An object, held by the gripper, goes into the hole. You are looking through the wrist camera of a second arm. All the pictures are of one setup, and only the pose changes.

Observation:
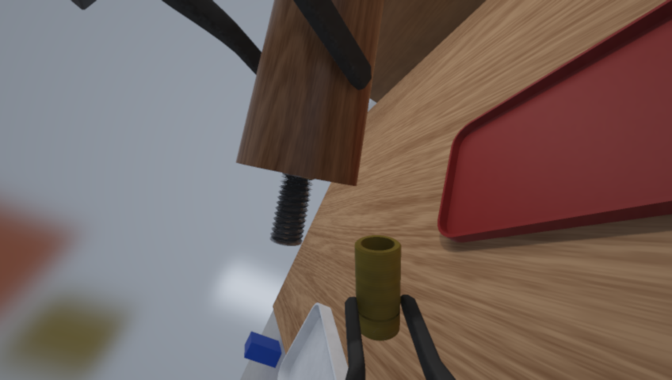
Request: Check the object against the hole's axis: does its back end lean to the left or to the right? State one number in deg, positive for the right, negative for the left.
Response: 13
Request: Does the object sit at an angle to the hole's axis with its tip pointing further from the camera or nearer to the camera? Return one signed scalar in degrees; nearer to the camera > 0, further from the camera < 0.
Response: 9
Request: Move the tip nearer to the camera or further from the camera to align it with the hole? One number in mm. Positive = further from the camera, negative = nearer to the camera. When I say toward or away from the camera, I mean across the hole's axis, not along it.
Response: 1.7
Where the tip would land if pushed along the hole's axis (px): (286, 250)
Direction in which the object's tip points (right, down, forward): [-0.19, 0.98, 0.05]
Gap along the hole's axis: 2.3 mm

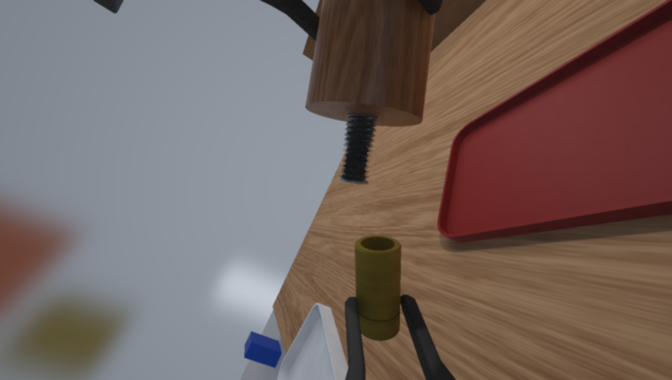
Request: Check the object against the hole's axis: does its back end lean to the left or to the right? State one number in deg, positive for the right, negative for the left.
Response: 9
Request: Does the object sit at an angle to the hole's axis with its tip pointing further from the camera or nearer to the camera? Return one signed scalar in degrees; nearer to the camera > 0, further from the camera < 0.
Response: 6
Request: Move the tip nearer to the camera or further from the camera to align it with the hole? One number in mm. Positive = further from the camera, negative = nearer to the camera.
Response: -3.1
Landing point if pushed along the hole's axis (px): (354, 238)
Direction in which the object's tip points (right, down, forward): [-0.13, 0.98, 0.13]
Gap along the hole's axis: 15.2 mm

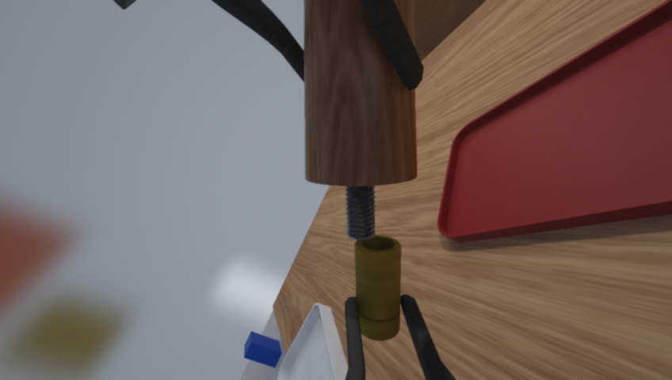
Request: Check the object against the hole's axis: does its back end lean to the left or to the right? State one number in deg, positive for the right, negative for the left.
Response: 0
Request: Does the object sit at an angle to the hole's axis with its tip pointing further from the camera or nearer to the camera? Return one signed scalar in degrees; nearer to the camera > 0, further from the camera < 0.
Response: 0
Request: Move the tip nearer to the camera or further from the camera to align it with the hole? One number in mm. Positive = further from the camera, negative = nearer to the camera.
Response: -4.6
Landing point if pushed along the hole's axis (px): (360, 236)
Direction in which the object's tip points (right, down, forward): [0.03, 0.98, 0.21]
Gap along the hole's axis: 0.2 mm

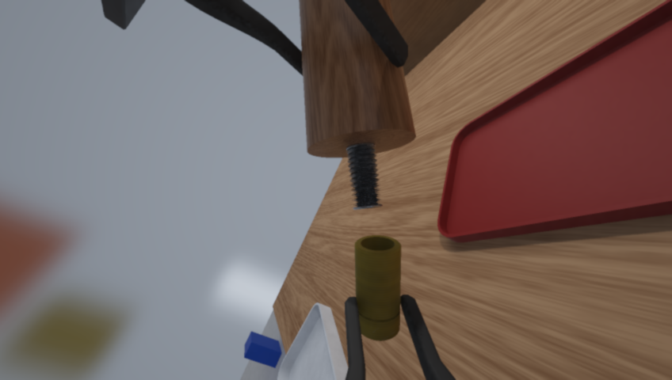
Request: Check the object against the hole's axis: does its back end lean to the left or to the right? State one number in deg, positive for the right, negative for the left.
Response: -7
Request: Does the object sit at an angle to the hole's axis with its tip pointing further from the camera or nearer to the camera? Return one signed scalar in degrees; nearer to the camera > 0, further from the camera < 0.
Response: 15
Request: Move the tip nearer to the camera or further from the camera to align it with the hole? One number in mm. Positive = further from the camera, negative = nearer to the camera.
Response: -3.5
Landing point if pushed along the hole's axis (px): (368, 237)
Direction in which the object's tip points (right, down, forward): [0.11, 0.99, -0.06]
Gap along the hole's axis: 8.1 mm

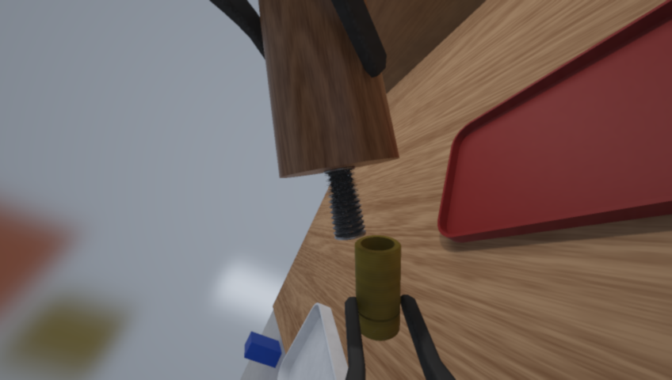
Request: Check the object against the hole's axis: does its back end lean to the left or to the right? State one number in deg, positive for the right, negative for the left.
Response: -8
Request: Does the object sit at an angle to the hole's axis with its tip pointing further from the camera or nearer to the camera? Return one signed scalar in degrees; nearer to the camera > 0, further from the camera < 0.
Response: 9
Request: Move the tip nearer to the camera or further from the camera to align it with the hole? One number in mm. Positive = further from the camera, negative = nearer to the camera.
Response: 3.0
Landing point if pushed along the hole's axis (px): (350, 248)
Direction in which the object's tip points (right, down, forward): [0.16, 0.99, 0.04]
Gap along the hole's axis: 3.1 mm

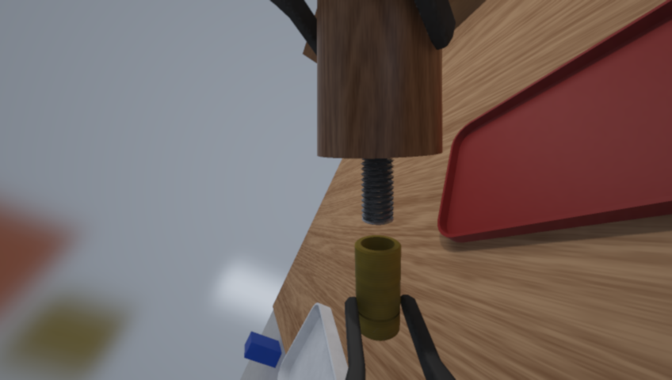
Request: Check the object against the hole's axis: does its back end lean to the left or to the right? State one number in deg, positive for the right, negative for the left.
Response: 0
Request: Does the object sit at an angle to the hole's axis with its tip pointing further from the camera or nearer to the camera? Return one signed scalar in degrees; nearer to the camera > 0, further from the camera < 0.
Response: 0
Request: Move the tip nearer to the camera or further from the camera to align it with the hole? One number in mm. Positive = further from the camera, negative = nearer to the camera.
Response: 0.0
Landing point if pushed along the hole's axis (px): (377, 243)
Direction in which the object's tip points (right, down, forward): [0.04, 0.98, 0.20]
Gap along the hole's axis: 6.1 mm

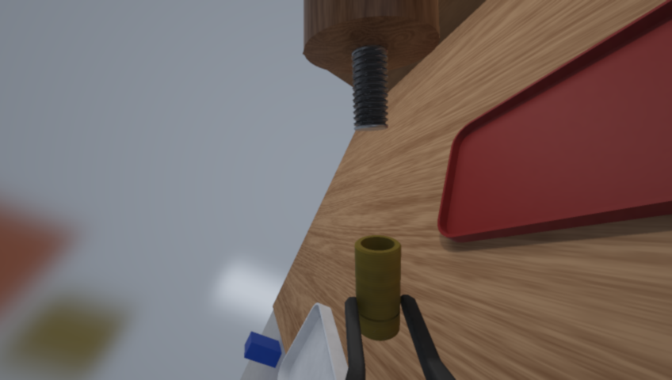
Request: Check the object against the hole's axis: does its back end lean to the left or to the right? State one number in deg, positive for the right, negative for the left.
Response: -1
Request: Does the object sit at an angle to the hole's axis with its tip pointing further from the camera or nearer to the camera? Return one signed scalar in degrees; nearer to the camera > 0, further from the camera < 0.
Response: 5
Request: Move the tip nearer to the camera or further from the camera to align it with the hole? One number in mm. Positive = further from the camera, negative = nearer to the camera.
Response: 1.6
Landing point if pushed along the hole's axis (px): (371, 245)
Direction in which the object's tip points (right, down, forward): [0.04, 0.99, 0.12]
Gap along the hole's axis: 28.0 mm

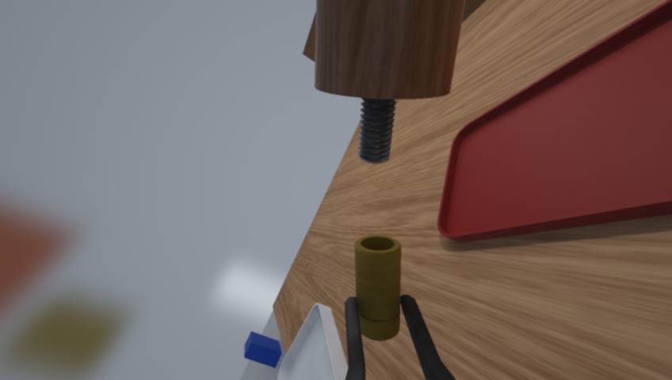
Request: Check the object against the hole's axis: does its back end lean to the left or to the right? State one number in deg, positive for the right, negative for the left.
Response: 5
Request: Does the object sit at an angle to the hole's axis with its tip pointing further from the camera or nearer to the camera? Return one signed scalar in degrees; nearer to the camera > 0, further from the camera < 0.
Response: -17
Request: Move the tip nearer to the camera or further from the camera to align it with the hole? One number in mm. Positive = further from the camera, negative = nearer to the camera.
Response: -3.2
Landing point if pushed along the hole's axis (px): (373, 238)
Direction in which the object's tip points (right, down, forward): [-0.01, 0.87, 0.50]
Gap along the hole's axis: 21.2 mm
